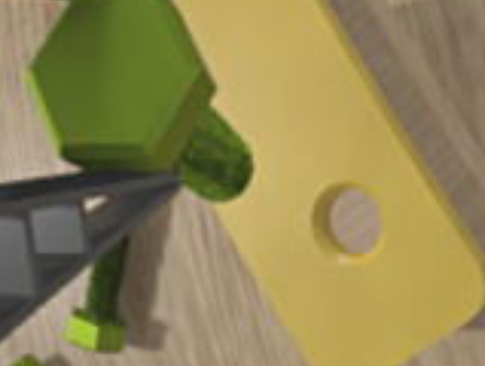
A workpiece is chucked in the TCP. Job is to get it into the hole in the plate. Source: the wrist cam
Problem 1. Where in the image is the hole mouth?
(348, 223)
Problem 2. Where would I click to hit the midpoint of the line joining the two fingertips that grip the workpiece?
(145, 82)
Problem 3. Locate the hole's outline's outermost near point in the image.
(379, 218)
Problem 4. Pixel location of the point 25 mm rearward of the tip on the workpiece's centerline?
(190, 142)
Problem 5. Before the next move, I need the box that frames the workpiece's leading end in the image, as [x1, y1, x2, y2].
[190, 135, 252, 200]
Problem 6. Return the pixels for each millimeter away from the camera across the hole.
3.5
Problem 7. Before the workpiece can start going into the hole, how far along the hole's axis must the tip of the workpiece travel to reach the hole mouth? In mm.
38.0 mm
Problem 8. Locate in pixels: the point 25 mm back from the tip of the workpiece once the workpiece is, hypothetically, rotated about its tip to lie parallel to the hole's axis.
(155, 174)
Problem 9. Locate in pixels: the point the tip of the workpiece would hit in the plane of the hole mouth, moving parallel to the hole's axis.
(297, 160)
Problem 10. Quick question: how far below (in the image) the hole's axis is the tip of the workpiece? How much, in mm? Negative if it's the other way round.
-18.2
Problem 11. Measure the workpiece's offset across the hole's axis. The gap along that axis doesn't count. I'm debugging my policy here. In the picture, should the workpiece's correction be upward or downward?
Downward
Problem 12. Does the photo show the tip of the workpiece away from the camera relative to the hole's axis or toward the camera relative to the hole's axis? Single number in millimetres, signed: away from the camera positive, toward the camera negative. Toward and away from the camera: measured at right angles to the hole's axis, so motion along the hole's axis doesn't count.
11.0
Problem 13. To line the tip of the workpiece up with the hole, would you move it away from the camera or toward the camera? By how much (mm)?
11.0 mm toward
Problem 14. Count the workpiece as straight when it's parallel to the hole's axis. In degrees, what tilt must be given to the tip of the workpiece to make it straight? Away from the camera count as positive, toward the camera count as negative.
-20°
